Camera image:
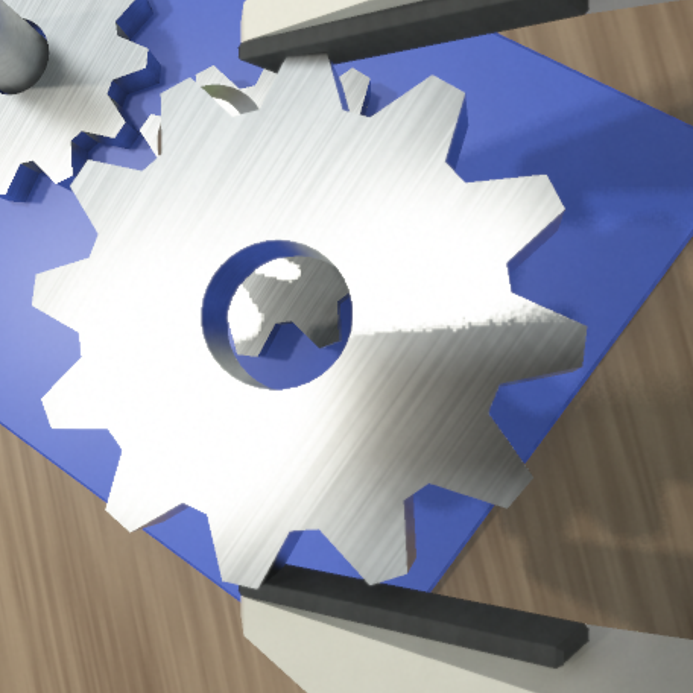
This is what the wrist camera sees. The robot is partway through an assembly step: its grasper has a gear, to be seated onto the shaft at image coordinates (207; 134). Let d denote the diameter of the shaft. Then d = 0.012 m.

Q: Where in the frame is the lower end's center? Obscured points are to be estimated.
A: [295, 324]
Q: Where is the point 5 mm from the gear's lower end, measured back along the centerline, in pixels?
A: [285, 319]
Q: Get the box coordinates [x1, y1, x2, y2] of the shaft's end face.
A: [170, 98, 244, 171]
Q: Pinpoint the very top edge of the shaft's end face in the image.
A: [207, 98]
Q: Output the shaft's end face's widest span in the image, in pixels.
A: 76 px
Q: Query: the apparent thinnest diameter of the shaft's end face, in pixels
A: 70 px
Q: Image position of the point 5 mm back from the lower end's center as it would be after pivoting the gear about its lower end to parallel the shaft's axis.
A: [290, 322]
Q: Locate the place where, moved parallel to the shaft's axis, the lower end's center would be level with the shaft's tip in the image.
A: [298, 325]
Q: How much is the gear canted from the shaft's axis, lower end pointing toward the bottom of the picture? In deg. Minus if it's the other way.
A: 4
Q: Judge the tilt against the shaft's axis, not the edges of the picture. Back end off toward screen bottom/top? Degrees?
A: Toward screen top, 4°
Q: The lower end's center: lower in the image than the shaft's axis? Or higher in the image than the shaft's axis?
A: lower
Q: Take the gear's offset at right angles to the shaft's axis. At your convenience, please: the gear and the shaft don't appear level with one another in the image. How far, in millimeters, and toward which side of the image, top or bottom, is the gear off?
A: Toward the bottom, 21 mm
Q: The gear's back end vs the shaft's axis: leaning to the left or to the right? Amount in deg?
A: left, 6 deg
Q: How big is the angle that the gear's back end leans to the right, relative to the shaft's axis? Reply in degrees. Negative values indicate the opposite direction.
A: -6
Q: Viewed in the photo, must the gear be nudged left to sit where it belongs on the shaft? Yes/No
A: Yes
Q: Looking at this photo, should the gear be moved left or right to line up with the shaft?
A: It should be moved left.
